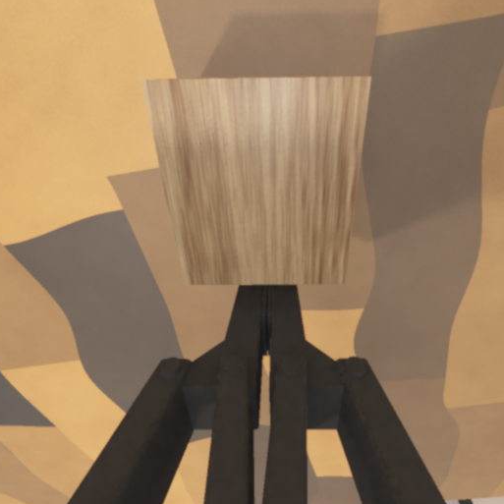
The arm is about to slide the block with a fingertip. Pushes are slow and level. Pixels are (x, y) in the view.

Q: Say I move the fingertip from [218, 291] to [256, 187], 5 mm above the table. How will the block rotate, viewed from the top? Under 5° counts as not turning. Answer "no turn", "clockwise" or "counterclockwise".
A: no turn
